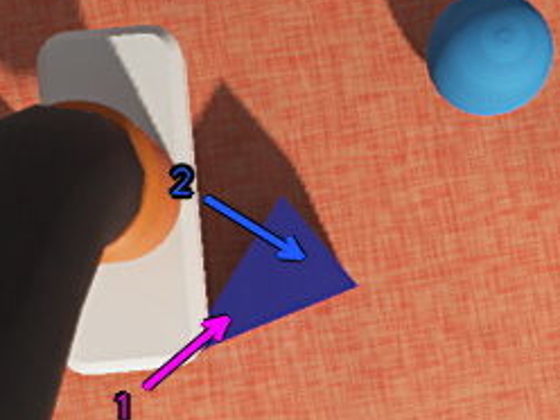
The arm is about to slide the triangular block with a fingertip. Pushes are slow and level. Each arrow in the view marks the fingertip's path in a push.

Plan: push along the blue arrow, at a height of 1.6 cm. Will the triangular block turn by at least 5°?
Yes
